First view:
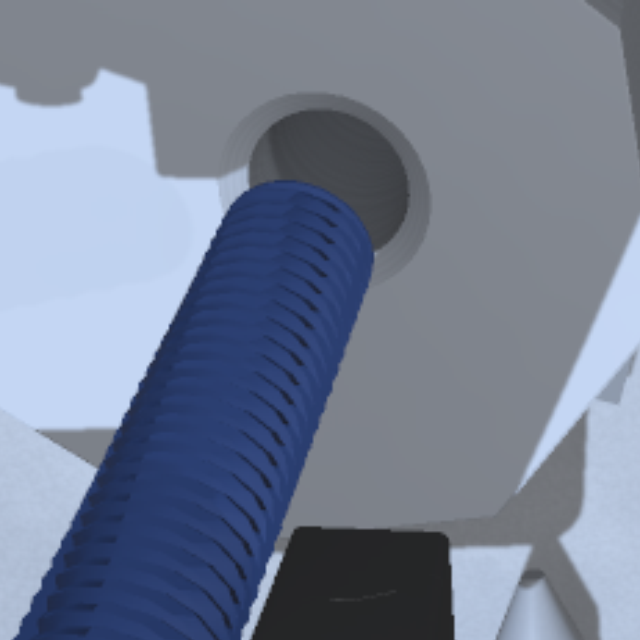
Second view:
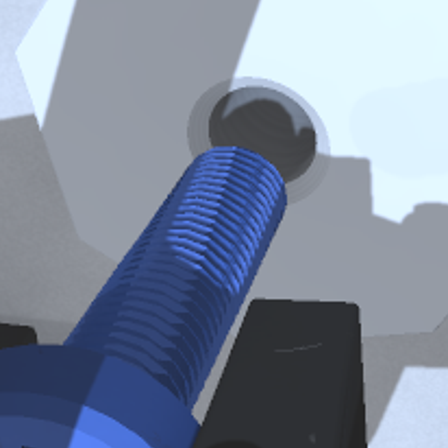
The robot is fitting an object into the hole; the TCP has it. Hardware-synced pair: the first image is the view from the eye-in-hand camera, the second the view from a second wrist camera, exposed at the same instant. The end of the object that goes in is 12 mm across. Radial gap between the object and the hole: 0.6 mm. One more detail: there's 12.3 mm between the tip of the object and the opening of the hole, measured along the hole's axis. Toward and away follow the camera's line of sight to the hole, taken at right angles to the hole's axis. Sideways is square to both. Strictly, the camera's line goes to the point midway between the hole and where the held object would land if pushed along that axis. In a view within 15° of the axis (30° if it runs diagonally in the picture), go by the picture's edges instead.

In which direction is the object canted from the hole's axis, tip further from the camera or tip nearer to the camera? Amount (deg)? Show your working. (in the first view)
Tip at (299, 245)
30 mm back along its center line: (203, 469)
If it were straight, that would be at (220, 417)
The difference has a component of 56.8 px further from the camera
At about 13.26 px/mm, that's 56.8 / 13.26 = 4.3 mm
Its rear end leans asin(4.3 / 30) = 8° that way, so its tip points nearer to the camera
Answer: 8 degrees nearer
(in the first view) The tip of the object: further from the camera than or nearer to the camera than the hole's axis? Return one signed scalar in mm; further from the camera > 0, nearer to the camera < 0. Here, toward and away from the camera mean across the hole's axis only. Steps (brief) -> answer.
The first view: tip at (299, 245), hole at (325, 195)
The second view: tip at (235, 193), hole at (259, 143)
Let g be the gap along the axis, d the offset away from the first view's camera, and s the offset to the right in the first view
s ≈ -0.2 mm
In the first view it looks 4.4 mm out along the axis: 0.38 g + 0.92 d = 4.4
In the second view it looks 6.3 mm out along the axis: 0.48 g - 0.87 d + 0.03 s = 6.3
Solving: g = 12.5 mm, d = -0.4 mm
Answer: -0.4
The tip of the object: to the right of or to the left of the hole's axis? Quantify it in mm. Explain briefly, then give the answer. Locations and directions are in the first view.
Tip at (299, 245), hole at (325, 195)
Gap along the axis ≈ 12.3 mm
Pushed straight in, it lands at (324, 190)
Its miss has a component of 2.5 px to the left
Scale that way ≈ 12.86 px/mm
Offset = 2.5 / 12.86 = 0.2 mm
Answer: 0.2 mm left
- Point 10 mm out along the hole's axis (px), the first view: (304, 240)
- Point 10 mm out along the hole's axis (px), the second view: (239, 181)
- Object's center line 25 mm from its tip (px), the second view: (186, 278)
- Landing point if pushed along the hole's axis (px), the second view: (259, 147)
